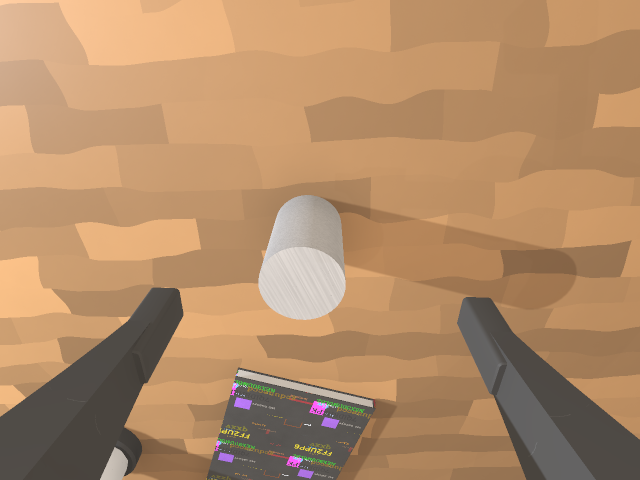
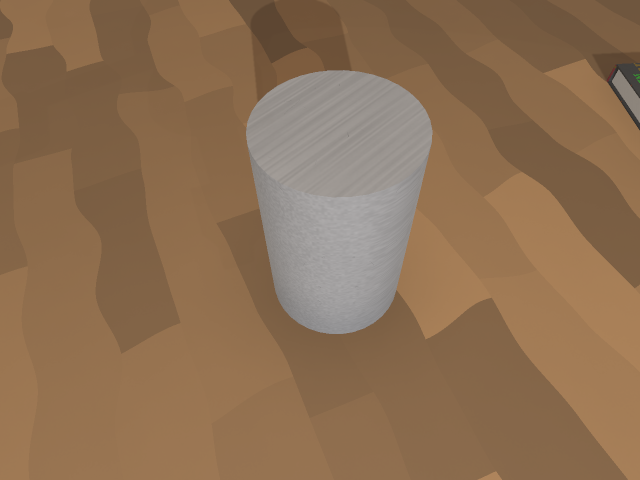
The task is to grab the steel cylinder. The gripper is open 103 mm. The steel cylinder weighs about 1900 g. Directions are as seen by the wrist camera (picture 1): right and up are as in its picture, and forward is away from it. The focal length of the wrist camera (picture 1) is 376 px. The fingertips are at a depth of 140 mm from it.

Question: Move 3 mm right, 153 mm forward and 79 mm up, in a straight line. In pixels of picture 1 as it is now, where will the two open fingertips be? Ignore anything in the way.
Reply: [258, 168] and [390, 172]

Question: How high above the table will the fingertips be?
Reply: 16 mm

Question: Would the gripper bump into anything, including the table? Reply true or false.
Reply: false

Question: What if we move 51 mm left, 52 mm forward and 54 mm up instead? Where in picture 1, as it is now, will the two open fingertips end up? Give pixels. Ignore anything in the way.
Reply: [120, 179] and [321, 185]

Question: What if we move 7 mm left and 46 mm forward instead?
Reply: [203, 287] and [411, 293]

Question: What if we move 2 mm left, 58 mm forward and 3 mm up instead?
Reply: [218, 279] and [415, 285]

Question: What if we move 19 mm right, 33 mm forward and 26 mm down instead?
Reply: [250, 345] and [474, 352]
